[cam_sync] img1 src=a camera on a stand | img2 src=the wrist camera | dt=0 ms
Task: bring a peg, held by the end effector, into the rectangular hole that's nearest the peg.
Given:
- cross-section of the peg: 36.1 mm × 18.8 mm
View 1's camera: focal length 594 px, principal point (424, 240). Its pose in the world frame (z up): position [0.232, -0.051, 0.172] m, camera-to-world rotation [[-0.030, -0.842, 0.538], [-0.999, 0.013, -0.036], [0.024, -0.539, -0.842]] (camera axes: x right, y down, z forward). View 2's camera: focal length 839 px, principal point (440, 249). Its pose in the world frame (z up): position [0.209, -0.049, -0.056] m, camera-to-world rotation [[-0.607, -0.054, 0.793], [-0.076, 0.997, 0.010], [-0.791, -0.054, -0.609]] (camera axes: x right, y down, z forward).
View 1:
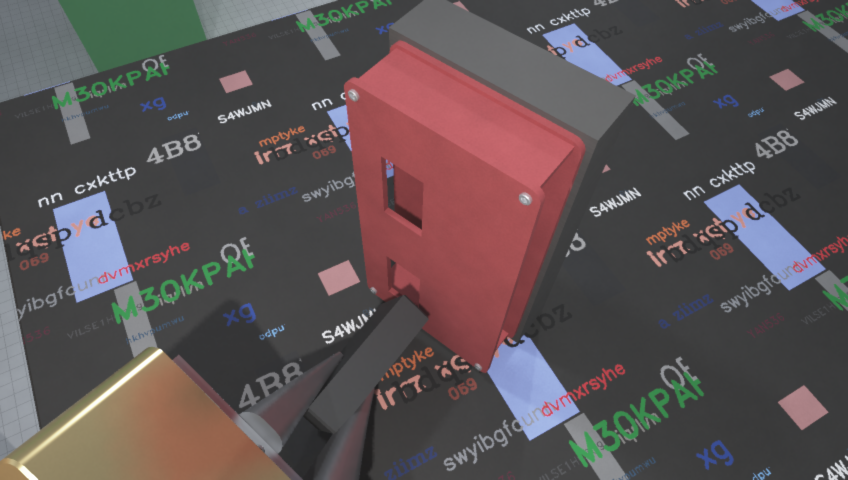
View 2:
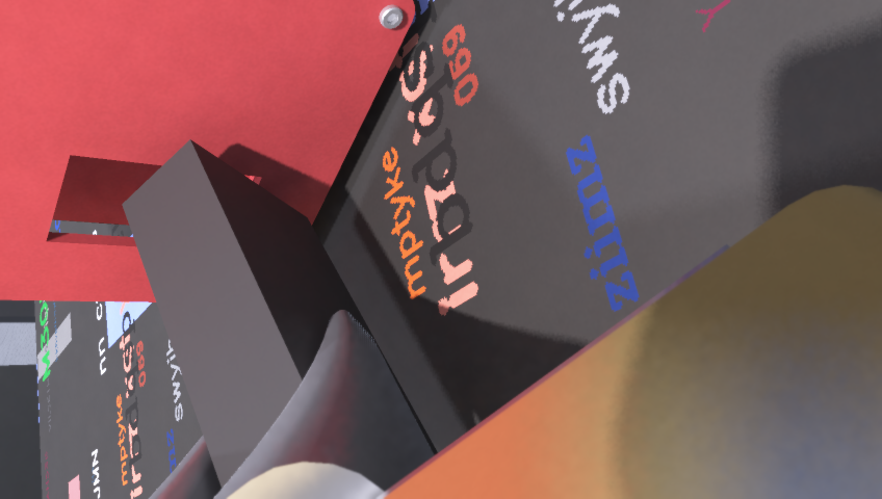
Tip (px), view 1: (405, 309)
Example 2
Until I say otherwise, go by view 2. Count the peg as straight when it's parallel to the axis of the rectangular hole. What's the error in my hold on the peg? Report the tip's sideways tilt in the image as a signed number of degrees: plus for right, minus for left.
-2.0°
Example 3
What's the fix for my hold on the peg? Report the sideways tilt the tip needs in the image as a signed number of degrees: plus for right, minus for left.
2.0°
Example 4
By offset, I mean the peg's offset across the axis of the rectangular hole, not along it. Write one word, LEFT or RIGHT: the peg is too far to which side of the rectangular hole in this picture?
RIGHT
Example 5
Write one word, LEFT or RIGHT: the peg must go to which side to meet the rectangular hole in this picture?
LEFT
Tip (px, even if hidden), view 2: (219, 207)
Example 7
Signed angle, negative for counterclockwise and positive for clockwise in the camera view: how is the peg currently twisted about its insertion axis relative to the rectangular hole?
27.6°
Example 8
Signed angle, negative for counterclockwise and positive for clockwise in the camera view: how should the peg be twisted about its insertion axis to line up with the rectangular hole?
-27.6°
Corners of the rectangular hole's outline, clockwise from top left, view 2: (70, 155), (261, 177), (229, 251), (46, 241)
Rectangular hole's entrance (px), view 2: (157, 208)
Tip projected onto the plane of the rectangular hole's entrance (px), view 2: (211, 186)
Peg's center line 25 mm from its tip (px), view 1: (377, 343)
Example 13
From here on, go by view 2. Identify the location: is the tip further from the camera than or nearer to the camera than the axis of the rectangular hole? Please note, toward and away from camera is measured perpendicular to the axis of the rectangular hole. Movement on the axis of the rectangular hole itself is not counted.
Nearer
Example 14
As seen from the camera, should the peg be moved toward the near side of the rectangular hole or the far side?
far
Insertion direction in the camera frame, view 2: [-0.42, -0.68, 0.60]
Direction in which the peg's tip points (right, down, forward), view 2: [-0.45, -0.66, 0.60]
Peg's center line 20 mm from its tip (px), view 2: (249, 272)
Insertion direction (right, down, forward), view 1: [0.62, -0.66, 0.44]
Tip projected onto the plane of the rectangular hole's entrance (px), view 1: (413, 300)
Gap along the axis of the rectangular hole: 7 mm
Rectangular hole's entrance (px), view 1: (403, 285)
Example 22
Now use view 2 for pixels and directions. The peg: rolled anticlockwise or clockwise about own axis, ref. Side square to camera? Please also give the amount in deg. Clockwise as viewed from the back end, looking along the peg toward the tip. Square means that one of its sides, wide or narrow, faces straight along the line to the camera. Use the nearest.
26.6 degrees anticlockwise
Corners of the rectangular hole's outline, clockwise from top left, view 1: (386, 256), (419, 279), (418, 312), (388, 291)
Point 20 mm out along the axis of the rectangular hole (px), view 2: (179, 274)
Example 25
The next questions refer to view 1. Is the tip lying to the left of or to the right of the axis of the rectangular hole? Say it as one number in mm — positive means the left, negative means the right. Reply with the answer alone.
-10
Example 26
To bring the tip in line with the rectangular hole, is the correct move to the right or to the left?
Left
